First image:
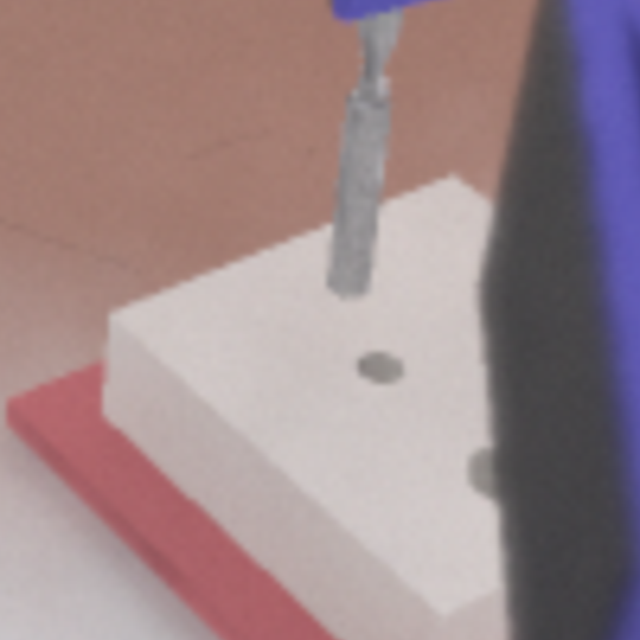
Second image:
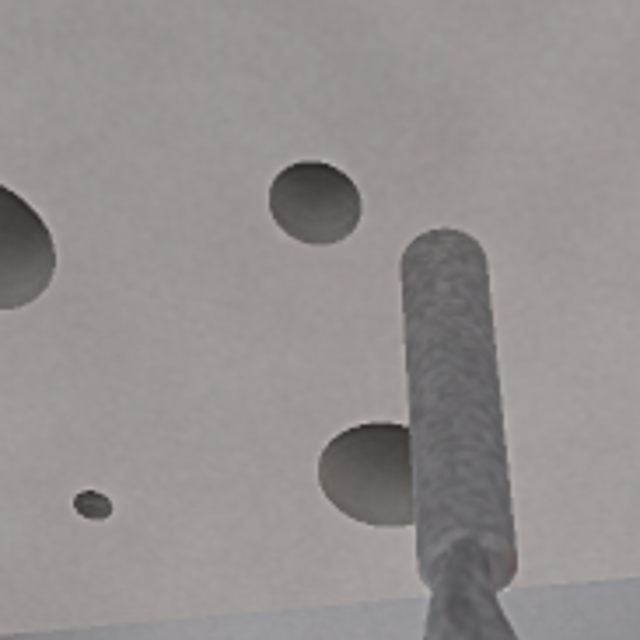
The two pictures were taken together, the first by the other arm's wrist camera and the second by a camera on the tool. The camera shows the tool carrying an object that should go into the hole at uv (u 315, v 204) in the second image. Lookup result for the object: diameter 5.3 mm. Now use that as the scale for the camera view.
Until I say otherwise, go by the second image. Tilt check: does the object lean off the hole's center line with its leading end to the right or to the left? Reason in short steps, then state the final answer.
Leading end at (443,261)
20 mm back along its center line: (461,488)
If it were straight, that would be at (430,482)
The difference has a component of 32.2 px to the right
At about 18.41 px/mm, that's 32.2 / 18.41 = 1.7 mm
Its back end leans asin(1.7 / 20) = 5° that way, so its leading end points to the left
So: Left
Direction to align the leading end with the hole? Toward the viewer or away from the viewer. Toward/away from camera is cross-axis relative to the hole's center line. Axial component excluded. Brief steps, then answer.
The second image: leading end at (443,261), hole at (315,204)
The first image: leading end at (348,288), hole at (380,367)
Let g be the gap along the axis, d the offset away from the second image's camera, and s the offset to the right in the second image
s ≈ 8.2 mm
In the second image it looks 1.8 mm out along the axis: 0.55 g + 0.83 d - 0.05 s = 1.8
In the first image it looks 8.8 mm out along the axis: 0.78 g + 0.32 d + 0.54 s = 8.8
Solving: g = 6.2 mm, d = -1.4 mm
So: Away
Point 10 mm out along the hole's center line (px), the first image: (391,302)
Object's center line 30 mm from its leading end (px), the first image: (373,66)
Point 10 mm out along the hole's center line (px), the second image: (302,301)
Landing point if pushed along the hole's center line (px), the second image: (447,202)
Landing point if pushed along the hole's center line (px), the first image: (342,328)
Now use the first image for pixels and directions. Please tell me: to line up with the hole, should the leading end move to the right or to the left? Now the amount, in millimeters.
Right, 5.3 mm
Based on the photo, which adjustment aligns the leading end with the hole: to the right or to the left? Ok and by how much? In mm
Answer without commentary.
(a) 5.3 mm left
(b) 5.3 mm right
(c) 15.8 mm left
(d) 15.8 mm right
b
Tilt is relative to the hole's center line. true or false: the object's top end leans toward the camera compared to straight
false
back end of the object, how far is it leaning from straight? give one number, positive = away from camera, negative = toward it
+5°
